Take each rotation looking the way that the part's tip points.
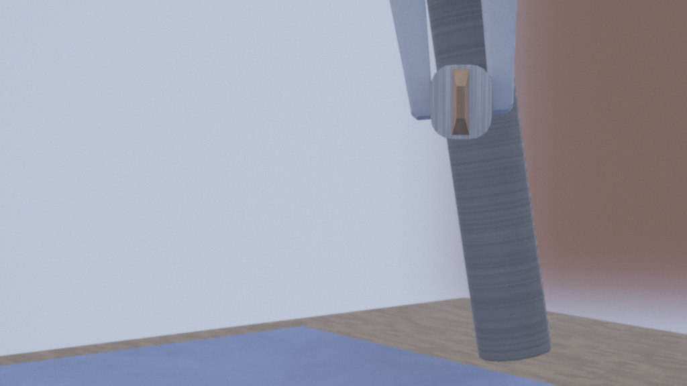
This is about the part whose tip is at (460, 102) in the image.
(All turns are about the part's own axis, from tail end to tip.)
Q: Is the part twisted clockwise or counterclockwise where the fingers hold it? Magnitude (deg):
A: Counterclockwise, 4°

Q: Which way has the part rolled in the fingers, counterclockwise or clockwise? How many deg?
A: Counterclockwise, 4°
